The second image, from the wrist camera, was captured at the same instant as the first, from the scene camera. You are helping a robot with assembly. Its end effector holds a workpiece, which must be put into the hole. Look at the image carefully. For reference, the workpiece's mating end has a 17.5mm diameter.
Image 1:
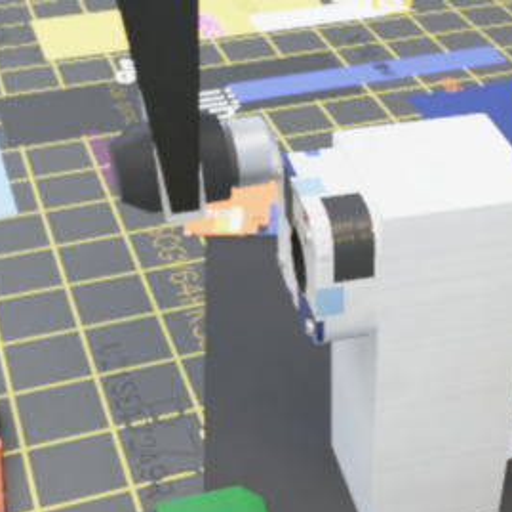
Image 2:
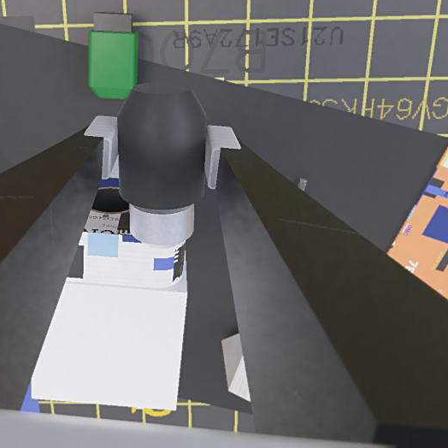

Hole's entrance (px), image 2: [111, 199]
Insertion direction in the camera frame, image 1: [0.96, -0.18, 0.21]

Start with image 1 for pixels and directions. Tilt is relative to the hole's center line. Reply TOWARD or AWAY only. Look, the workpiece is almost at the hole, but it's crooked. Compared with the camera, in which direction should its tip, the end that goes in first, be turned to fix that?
TOWARD

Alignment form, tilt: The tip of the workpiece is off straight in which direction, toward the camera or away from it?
The tip is off straight by 3.2° away from the camera.
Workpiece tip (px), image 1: [272, 148]
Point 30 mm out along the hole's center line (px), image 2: [114, 113]

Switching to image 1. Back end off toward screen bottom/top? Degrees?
Toward screen bottom, 2.1°

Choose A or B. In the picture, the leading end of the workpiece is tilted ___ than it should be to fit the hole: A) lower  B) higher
B

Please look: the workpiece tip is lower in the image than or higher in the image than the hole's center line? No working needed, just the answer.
Higher

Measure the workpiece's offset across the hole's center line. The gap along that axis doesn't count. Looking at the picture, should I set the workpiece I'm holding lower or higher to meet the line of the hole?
lower
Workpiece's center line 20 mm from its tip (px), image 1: [198, 160]
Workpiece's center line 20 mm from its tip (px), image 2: [161, 169]
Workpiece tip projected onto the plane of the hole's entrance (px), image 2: [161, 243]
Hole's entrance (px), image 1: [298, 260]
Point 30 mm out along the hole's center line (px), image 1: [187, 276]
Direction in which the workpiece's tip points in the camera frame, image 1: [0.94, -0.22, 0.25]
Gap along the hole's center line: 2.3 mm
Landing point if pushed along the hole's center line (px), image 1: [280, 147]
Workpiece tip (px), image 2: [161, 236]

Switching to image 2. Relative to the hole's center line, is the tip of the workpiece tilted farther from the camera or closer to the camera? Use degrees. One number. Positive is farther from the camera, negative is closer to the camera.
-0.4
